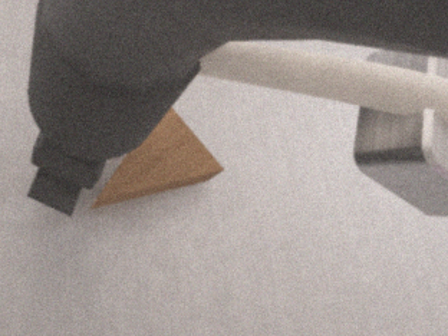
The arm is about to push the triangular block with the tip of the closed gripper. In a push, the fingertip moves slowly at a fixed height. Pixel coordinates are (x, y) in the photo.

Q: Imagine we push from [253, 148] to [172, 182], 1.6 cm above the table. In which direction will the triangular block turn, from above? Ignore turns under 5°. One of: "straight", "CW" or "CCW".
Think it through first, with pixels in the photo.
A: In the photo, it goes mostly left.
The center of mass is at [156, 160].
The push's line passes below the center of mass.
Pushing left, below the center of mass, turns it clockwise.
Answer: CW
